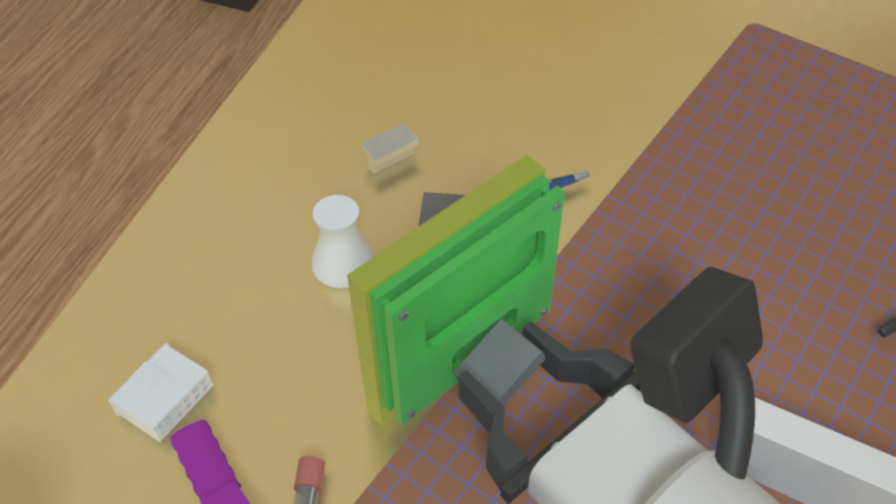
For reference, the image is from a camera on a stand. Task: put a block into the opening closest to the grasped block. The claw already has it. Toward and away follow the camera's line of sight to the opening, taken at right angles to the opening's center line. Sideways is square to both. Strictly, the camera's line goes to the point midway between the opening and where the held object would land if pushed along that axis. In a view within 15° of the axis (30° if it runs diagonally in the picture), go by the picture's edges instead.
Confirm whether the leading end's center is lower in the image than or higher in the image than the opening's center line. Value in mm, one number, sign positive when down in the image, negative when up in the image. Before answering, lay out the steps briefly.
Leading end at [480, 349], opening at [485, 340]
Gap along the axis ≈ 0.9 mm
Pushed straight in, it lands at [478, 348]
Its miss has a component of 9.9 px down in the image
Scale that way ≈ 2.05 px/mm
Offset = 9.9 / 2.05 = 4.8 mm
Answer: 4.8

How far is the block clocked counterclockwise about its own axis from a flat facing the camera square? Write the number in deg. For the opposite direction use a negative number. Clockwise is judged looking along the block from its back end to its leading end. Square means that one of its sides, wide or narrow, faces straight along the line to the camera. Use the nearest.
-4

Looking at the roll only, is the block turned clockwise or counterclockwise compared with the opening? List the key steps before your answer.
Across its leading end, its midline runs from [455, 376] to [504, 321]
Matched to the opening, that would run from [453, 371] to [505, 327]
So it's rolled about 21° counterclockwise
Answer: counterclockwise

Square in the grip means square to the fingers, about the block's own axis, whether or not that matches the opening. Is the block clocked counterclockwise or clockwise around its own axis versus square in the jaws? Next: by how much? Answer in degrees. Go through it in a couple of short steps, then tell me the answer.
Across its leading end, its midline runs from [455, 376] to [504, 321]
Square in the fingers, that would run from [453, 371] to [505, 327]
So it's rolled about 21° counterclockwise
Answer: counterclockwise, 21°
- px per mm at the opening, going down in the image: 2.0
